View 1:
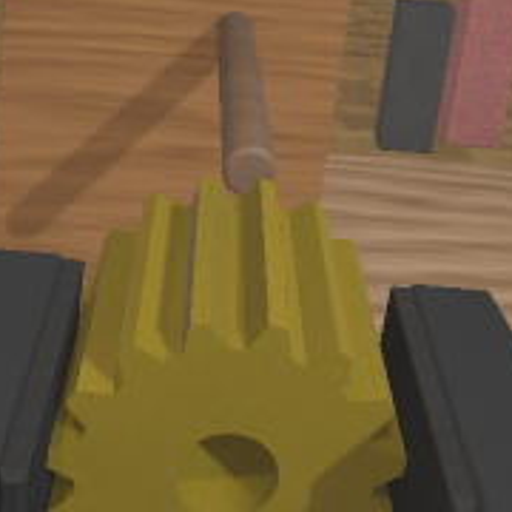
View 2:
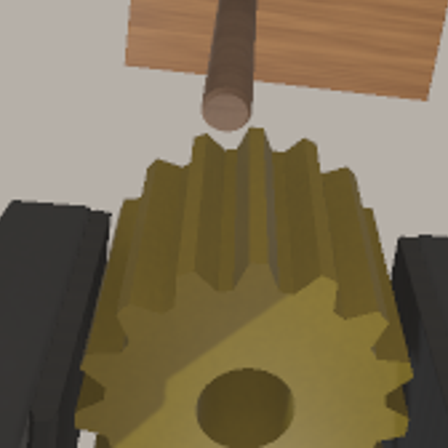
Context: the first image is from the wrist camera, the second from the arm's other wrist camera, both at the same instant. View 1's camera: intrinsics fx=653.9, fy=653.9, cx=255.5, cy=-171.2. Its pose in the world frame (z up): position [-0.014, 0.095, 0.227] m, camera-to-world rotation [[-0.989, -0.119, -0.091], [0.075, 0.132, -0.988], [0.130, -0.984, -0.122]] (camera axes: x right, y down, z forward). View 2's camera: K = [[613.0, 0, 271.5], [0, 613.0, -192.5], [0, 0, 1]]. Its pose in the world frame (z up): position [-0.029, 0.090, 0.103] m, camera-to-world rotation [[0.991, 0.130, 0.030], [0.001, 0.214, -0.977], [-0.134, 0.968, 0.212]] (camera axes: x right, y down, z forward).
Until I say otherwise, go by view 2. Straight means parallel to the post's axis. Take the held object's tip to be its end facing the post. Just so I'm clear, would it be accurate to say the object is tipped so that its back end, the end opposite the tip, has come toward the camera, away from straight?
Yes

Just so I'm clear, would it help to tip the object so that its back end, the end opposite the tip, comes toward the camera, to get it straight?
No

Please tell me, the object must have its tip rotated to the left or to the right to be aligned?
To the right.

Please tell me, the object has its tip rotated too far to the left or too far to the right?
Too far to the left.

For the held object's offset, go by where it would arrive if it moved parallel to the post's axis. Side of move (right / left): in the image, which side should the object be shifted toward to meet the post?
Left

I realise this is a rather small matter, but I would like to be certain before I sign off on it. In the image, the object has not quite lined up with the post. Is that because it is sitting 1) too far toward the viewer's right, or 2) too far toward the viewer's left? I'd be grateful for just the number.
1
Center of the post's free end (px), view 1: (249, 174)
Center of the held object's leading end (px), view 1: (227, 300)
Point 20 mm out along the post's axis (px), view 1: (261, 292)
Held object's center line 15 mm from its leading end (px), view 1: (226, 454)
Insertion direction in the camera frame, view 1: [-0.07, -0.13, 0.99]
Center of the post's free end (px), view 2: (226, 112)
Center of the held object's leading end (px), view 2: (246, 244)
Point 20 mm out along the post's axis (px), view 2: (214, 232)
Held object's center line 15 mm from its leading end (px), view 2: (245, 388)
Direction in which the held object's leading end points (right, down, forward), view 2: [-0.04, -0.17, 0.98]
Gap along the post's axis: 21 mm
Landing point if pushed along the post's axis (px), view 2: (252, 115)
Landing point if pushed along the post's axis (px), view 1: (222, 172)

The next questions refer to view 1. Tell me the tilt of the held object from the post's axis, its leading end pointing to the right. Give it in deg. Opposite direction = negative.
+2

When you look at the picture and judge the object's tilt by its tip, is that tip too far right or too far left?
The tip is too far right.

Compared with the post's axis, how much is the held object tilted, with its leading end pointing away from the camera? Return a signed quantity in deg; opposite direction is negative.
-2
